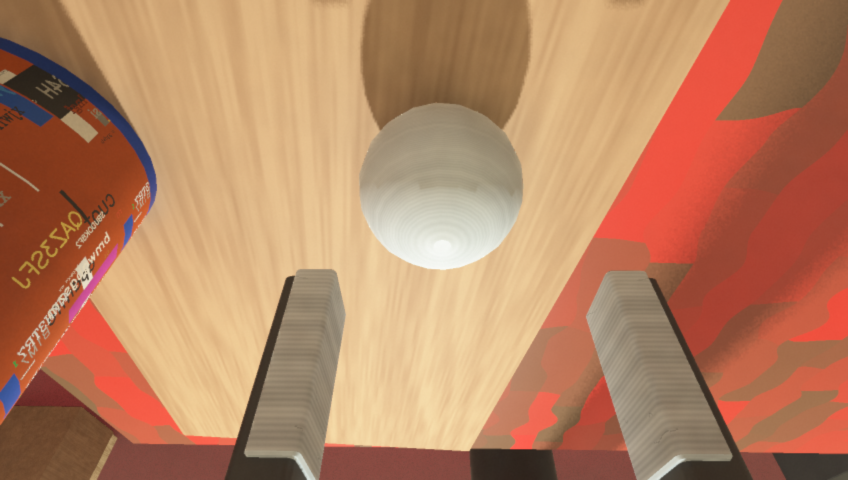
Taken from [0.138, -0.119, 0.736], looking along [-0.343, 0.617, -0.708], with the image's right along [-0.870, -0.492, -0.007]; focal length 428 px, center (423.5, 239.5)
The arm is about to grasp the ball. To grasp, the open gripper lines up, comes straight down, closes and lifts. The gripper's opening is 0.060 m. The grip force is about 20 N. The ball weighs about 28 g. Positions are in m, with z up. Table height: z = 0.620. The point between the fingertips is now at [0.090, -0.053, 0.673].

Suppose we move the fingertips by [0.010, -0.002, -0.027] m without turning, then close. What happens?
It's held firmly, and lifts cleanly.

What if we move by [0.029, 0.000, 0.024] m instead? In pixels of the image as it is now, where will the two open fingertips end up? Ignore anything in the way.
[168, 350] and [510, 352]

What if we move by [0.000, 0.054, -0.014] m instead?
[288, 346] and [465, 347]

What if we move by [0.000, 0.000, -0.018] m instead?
[351, 240] and [576, 241]

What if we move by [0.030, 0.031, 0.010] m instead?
[170, 357] and [419, 358]

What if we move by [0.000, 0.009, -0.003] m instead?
[330, 304] and [565, 305]

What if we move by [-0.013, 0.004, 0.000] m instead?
[384, 319] and [621, 320]

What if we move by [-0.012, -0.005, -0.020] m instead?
[399, 239] and [619, 240]
